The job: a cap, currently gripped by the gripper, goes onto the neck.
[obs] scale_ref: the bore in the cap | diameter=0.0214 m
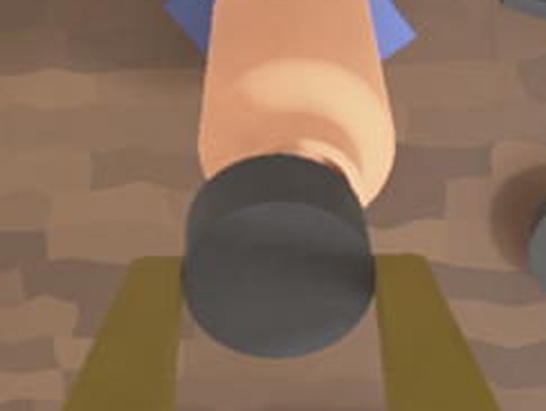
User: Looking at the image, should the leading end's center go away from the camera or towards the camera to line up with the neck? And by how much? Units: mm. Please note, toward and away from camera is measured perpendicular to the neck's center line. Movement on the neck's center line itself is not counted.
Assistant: away, 4.0 mm
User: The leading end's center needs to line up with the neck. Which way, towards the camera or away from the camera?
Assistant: away
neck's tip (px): [299, 199]
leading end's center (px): [276, 231]
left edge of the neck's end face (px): [235, 200]
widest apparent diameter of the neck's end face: 127 px
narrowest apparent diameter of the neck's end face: 109 px
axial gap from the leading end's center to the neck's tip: 15.5 mm
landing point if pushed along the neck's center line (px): [275, 177]
